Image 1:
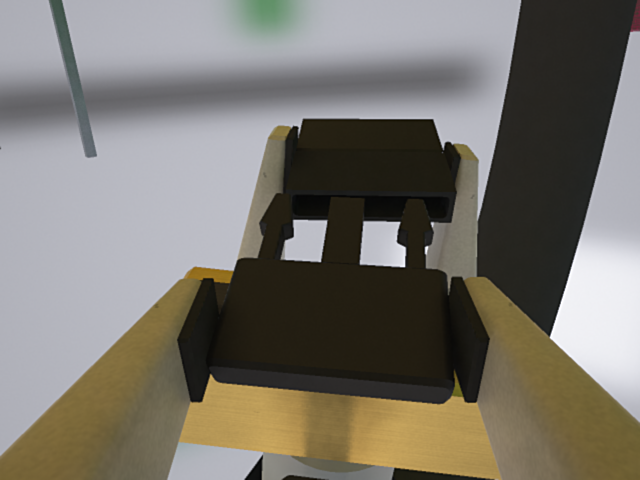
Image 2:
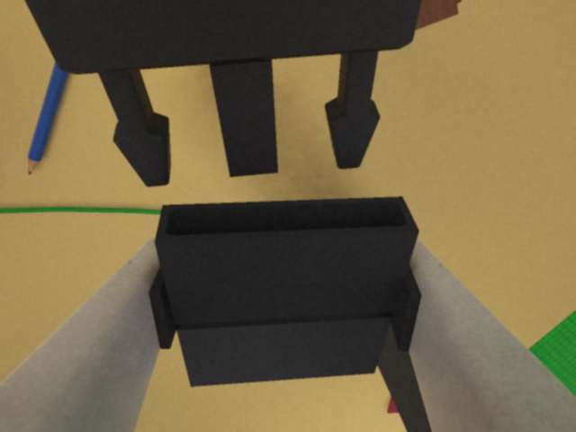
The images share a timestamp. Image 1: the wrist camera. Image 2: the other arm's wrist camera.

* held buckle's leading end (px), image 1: (348, 204)
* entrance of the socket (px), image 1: (369, 206)
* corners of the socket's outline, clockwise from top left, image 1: (291, 194), (450, 196), (446, 218), (292, 215)
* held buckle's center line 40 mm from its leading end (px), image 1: (328, 363)
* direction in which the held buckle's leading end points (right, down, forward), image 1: [0.13, -0.74, 0.66]
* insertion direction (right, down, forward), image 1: [0.07, -0.60, 0.79]
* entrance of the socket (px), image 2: (287, 217)
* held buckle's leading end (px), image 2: (253, 165)
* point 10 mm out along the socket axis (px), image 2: (289, 166)
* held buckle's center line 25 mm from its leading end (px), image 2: (234, 6)
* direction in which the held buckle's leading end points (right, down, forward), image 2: [0.02, 0.62, 0.78]
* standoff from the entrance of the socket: 7 mm
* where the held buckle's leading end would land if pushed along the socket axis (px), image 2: (254, 199)
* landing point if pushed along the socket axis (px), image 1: (348, 189)

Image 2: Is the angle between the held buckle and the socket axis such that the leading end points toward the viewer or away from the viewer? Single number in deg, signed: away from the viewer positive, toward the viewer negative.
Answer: +11

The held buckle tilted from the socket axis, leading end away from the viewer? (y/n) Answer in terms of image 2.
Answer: yes

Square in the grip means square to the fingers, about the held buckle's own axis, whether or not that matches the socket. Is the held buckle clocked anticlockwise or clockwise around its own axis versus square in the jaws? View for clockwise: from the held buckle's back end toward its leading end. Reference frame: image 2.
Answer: anticlockwise

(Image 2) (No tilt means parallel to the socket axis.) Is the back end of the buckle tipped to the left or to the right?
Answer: left

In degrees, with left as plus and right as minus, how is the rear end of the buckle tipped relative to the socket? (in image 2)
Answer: +3°

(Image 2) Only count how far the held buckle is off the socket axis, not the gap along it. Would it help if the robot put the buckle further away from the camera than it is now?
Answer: No

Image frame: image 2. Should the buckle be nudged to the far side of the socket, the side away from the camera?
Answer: No

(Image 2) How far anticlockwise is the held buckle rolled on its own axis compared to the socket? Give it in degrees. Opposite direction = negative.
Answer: +1

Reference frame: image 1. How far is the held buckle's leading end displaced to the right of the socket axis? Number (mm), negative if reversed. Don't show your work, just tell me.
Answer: -5
